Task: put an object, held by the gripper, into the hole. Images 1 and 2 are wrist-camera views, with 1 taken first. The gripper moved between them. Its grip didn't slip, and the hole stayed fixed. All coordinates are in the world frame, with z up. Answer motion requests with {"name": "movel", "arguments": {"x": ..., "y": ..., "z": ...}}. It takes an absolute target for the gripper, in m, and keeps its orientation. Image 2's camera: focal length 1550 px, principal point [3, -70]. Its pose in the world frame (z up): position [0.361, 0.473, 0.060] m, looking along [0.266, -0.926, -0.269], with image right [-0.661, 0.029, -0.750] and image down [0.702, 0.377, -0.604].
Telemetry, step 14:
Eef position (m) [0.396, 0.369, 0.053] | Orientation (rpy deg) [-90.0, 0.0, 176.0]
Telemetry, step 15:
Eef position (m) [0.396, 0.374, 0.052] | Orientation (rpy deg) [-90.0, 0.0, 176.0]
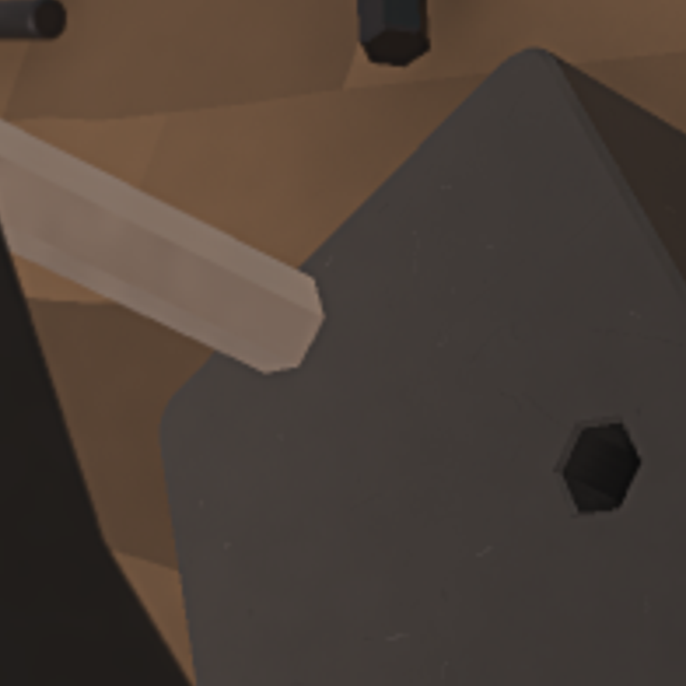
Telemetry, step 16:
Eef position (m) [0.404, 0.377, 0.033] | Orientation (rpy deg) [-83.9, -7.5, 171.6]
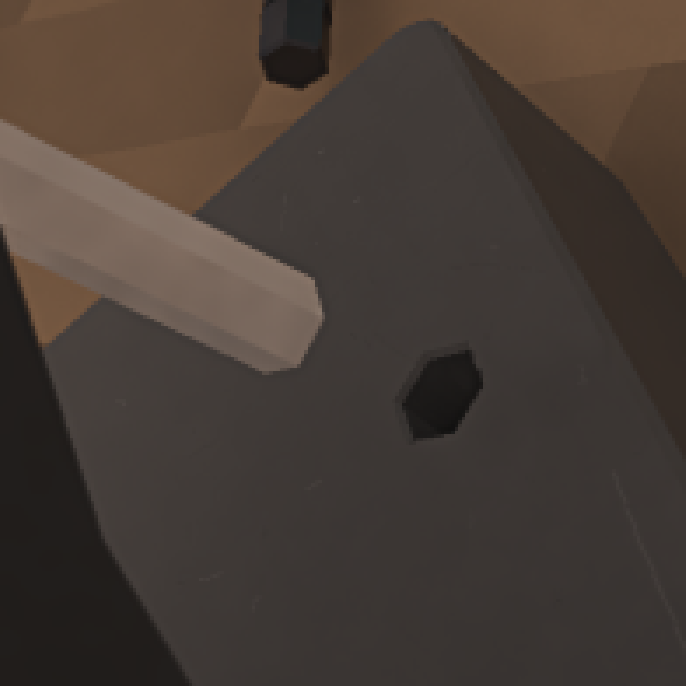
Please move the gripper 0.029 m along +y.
{"name": "movel", "arguments": {"x": 0.404, "y": 0.406, "z": 0.033}}

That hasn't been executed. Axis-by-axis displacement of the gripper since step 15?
[0.008, 0.003, -0.019]
